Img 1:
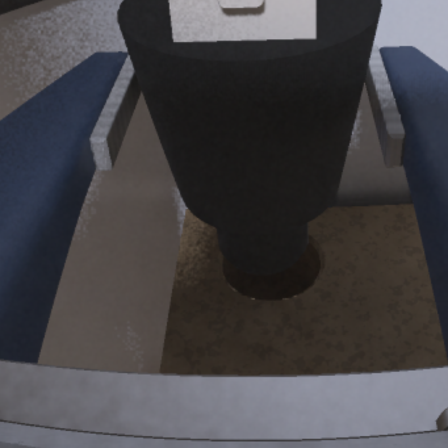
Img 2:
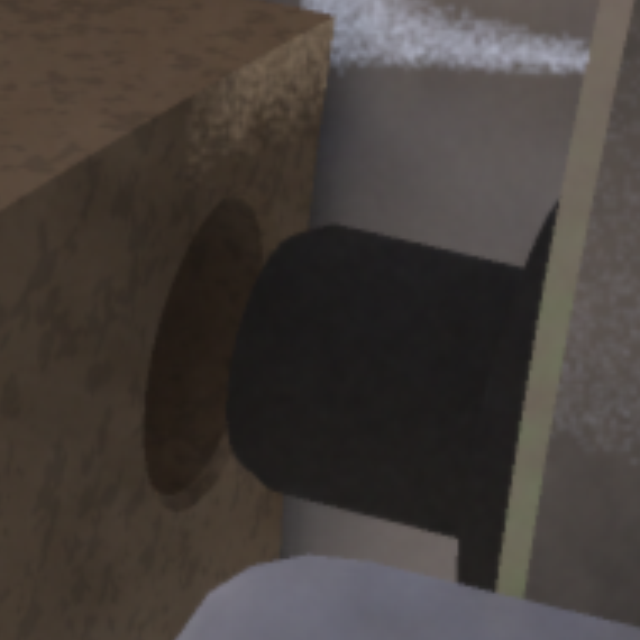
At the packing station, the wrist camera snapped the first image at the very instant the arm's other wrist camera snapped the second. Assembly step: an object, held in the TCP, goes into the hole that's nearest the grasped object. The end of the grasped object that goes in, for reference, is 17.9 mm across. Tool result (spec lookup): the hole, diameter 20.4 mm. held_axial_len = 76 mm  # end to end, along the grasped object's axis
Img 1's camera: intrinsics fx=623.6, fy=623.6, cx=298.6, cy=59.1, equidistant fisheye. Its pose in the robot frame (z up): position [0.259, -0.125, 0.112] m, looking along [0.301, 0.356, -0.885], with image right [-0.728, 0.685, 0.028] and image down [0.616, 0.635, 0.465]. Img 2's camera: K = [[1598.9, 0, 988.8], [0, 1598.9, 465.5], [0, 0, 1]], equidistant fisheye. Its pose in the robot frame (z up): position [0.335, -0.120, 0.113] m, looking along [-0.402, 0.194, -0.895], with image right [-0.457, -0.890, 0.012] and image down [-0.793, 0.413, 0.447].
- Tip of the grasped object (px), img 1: x=263, y=247
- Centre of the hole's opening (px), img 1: x=271, y=260
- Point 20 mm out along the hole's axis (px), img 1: x=267, y=186
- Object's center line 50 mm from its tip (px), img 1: x=250, y=18
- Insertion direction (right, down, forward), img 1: [0.01, 0.88, 0.47]
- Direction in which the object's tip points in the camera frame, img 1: [0.01, 0.89, 0.47]
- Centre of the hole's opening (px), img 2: x=215, y=349
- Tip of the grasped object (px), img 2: x=273, y=349
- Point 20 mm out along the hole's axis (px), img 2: x=492, y=420
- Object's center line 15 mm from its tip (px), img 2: x=485, y=401
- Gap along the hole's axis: 4.4 mm
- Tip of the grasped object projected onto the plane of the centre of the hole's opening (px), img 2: x=213, y=334
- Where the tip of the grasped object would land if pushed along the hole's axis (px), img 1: x=264, y=262

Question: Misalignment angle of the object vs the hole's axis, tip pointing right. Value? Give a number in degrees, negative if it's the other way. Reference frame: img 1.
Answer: 0

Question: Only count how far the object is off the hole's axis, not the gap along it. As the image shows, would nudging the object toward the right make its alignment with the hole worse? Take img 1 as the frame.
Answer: No

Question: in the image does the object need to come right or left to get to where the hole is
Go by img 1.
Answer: right

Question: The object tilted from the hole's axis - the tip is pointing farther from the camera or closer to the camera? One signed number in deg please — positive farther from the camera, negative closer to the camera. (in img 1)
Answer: 0

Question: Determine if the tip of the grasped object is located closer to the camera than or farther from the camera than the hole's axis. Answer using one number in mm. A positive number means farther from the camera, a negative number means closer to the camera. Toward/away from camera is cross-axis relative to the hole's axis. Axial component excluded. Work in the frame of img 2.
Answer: -1.1

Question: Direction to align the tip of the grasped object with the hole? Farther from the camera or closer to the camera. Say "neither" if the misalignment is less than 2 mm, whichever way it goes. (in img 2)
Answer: neither
